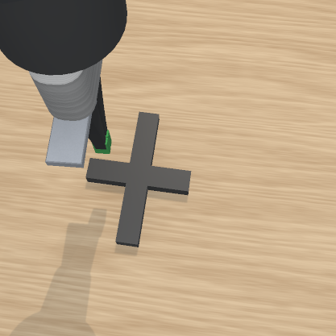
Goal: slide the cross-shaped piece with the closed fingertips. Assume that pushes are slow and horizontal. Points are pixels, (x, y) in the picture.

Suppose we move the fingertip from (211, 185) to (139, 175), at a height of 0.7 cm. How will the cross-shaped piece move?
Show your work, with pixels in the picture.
In the picture, it goes mostly left.
The center of mass is at (138, 176).
The push's line passes through the center of mass.
Pushing left, through the center of mass, slides it with almost no turn.
Answer: It slides along with almost no turn.
